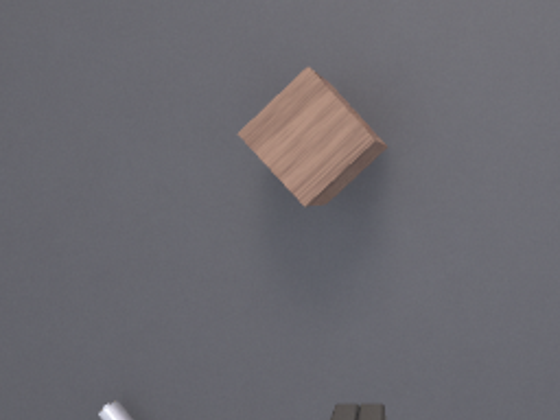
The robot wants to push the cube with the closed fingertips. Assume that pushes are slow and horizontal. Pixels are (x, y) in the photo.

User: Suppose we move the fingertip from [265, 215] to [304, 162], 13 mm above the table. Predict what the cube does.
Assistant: It slides along with almost no turn.
